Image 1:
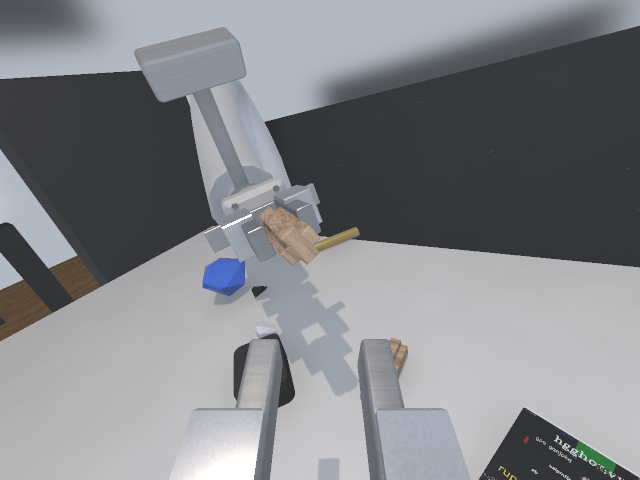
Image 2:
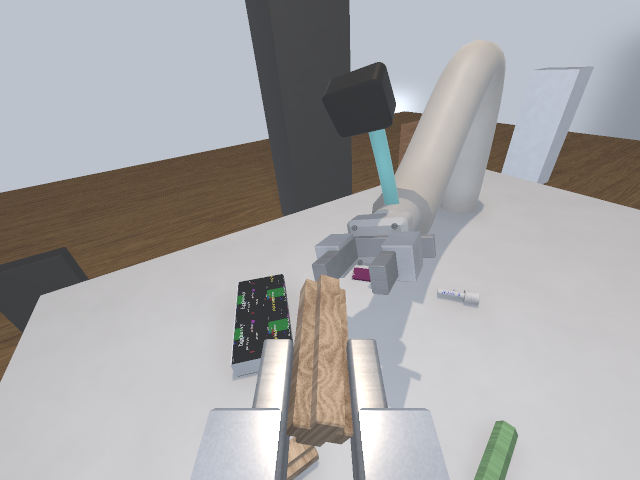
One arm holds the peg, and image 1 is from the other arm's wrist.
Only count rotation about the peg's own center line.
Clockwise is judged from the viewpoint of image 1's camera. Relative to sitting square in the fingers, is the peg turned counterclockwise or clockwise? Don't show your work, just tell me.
Counterclockwise
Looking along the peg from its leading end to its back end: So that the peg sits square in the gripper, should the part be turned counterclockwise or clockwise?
Clockwise
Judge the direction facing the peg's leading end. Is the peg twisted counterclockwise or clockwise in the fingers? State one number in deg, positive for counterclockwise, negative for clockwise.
20.8
